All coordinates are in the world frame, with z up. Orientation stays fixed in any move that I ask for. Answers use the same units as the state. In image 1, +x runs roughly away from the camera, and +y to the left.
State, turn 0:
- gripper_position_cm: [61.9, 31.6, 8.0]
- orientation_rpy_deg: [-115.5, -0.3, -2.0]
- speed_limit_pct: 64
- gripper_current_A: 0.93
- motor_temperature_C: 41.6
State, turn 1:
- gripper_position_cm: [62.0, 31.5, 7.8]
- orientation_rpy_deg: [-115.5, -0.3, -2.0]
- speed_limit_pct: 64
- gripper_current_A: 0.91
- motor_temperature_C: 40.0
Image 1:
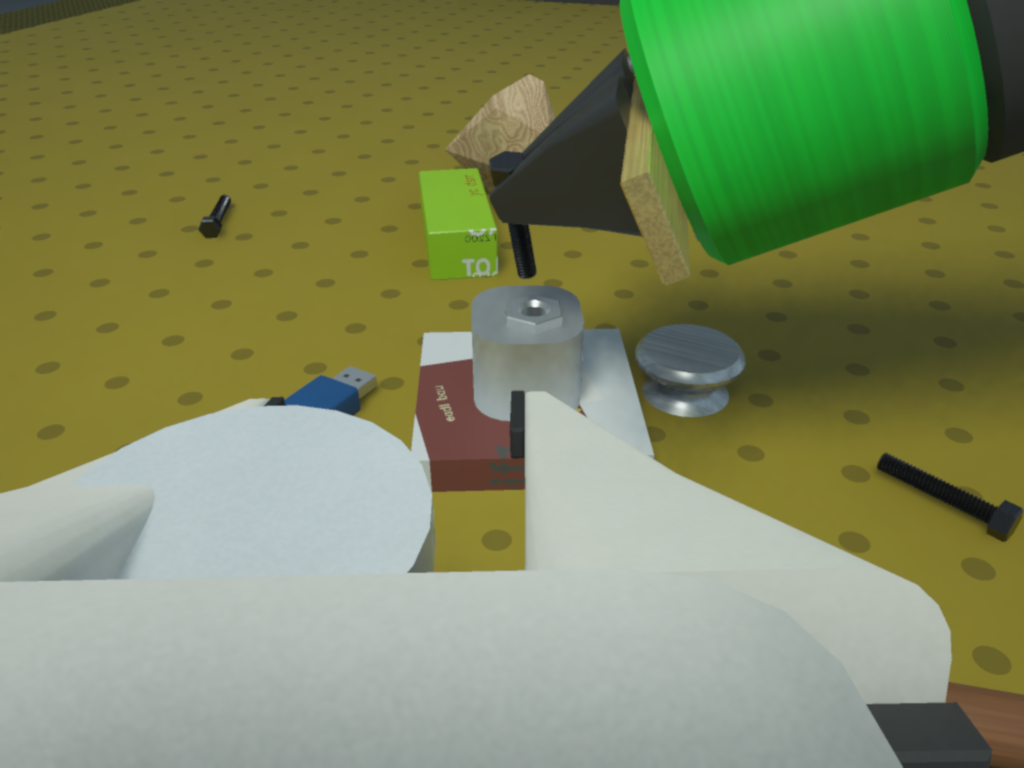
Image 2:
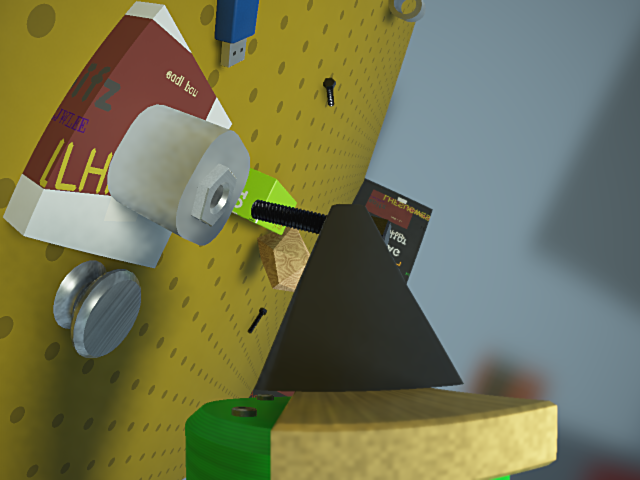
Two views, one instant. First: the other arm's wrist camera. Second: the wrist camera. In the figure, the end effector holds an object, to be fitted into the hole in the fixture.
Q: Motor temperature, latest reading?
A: 40.0 C
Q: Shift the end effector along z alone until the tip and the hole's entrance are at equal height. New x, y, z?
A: [62.0, 31.5, 6.7]
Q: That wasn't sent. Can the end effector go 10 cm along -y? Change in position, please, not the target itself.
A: [0.0, -10.0, 0.0]
